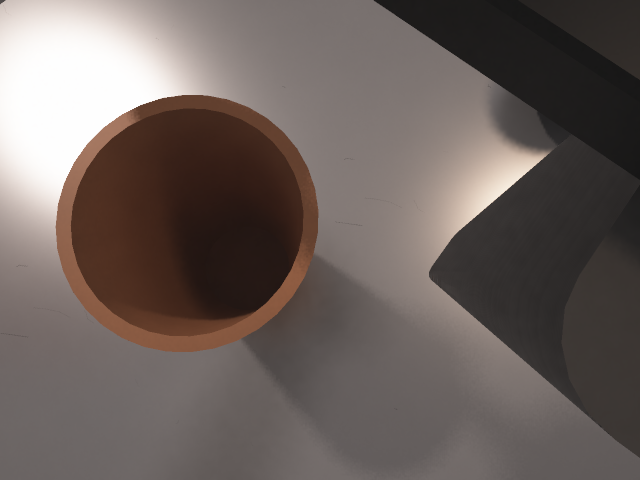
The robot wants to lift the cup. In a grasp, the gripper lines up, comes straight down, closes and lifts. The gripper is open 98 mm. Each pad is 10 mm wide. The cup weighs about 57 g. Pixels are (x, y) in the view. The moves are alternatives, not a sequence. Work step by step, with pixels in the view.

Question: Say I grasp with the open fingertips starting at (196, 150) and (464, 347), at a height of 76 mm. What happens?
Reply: Way in: a finger hits the cup at (144, 110).
Answer: A finger hits the cup on the way in.

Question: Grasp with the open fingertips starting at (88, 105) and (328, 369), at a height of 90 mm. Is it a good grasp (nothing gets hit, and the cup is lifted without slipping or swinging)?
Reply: Way in: clear.
The fingers overlap it by 19 mm from their tips.
Width at the pads: 60 mm
Once gripped, the pads press on it head-on.
Weight: about 57 g
Center of mass: (227, 251), 2 mm horizontally from the middle of where it's gripped
The pads can hold that.
Answer: Yes.
